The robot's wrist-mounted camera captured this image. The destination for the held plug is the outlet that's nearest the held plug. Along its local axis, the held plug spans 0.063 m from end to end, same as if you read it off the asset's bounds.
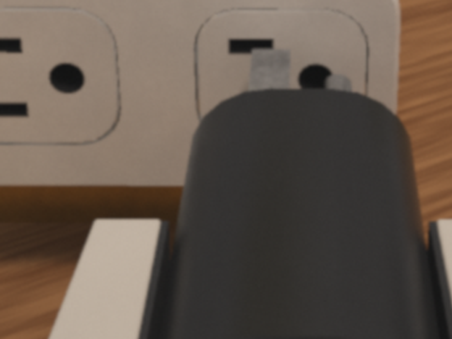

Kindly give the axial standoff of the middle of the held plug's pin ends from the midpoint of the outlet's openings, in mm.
3
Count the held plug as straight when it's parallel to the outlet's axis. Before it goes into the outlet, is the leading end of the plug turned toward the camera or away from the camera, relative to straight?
toward
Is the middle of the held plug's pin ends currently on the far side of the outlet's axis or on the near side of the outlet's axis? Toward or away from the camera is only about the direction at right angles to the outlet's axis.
Near side
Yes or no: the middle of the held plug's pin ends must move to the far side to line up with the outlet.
Yes
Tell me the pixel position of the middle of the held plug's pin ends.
[302, 83]
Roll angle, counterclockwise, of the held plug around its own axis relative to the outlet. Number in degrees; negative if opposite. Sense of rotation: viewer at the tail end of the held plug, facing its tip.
0
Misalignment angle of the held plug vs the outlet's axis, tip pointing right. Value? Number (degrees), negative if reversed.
1
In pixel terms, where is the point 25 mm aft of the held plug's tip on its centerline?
[300, 189]
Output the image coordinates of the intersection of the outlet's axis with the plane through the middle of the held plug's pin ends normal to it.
[281, 89]
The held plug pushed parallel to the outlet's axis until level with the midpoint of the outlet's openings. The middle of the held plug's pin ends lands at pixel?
[302, 74]
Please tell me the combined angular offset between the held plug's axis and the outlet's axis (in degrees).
3
